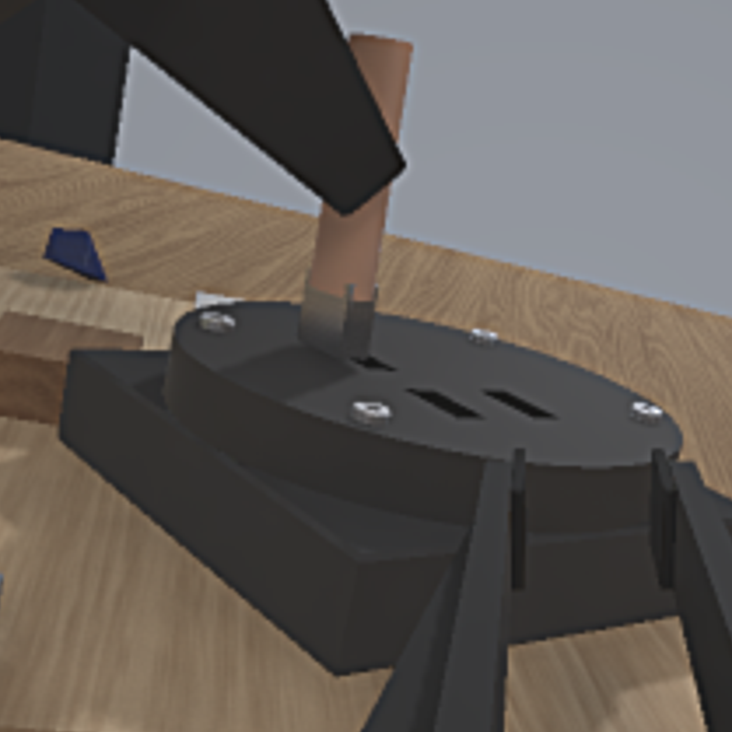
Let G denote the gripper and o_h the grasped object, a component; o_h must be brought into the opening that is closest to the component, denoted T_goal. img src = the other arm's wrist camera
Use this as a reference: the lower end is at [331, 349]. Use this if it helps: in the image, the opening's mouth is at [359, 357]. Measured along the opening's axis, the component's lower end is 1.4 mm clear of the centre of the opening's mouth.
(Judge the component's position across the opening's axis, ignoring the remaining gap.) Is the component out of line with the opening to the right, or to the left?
left

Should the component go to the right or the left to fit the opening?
It should go to the right.

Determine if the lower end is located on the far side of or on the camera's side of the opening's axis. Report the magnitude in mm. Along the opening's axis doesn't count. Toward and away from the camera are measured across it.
Hard to tell from this view: probably between 8 mm to the camera's side and 5 mm to the far side. I'd look again from closer, or from another side.

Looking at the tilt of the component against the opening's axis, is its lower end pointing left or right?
Right

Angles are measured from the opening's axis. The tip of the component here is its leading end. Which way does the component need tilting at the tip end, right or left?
Left

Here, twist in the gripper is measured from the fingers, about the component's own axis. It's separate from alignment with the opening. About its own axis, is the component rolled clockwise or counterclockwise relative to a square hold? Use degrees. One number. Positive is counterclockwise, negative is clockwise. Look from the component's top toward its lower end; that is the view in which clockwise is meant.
24.6

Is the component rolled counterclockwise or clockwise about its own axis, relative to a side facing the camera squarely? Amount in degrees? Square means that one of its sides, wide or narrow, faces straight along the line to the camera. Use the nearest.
32.7° counterclockwise

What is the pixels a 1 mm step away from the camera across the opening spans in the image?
1.1

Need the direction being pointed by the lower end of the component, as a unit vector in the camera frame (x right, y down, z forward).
[-0.19, 0.95, 0.23]

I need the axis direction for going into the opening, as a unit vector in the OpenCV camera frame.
[-0.24, 0.93, 0.27]

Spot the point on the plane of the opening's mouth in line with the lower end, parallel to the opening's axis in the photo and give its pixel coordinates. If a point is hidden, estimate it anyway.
[329, 356]

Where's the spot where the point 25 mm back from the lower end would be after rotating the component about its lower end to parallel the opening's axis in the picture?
[355, 229]

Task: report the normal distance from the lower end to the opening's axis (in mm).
8
